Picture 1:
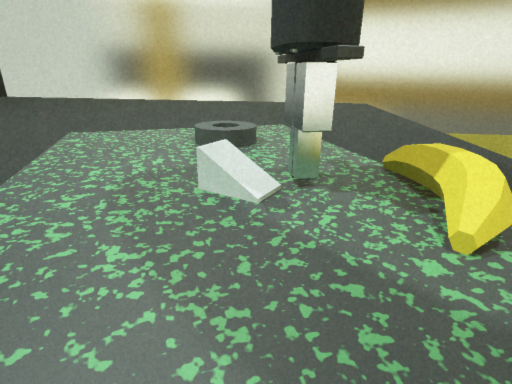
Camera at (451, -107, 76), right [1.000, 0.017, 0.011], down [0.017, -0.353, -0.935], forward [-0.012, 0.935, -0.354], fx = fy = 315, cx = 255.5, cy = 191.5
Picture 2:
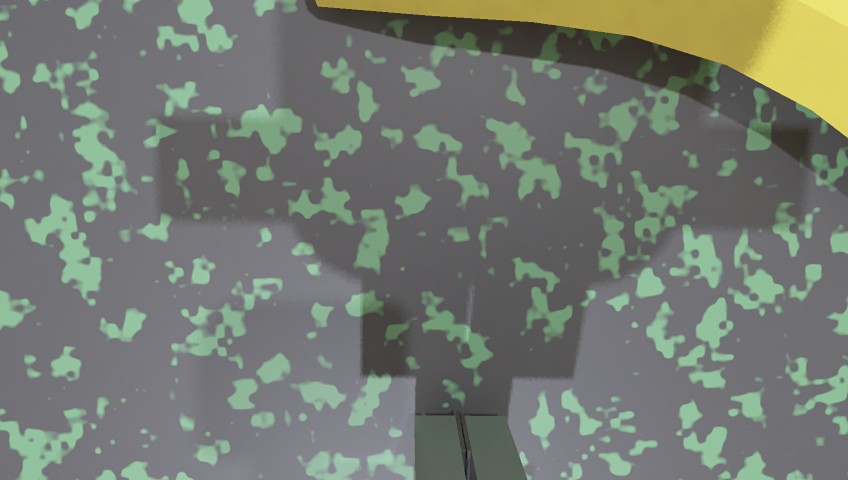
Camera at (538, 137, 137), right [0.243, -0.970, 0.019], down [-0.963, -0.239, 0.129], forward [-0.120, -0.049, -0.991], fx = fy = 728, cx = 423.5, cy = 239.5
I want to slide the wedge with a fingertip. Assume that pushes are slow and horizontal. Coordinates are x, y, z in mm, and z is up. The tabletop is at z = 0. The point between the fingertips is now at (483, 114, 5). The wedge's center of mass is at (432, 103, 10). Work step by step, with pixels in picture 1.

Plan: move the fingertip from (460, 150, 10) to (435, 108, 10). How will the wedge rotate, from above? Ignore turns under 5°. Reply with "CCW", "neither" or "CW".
Center of mass: (232, 173)
Path: (270, 157) to (237, 171)
The line of the push goes through the center of mass.
That leaves almost no lever to turn it.
Answer: neither
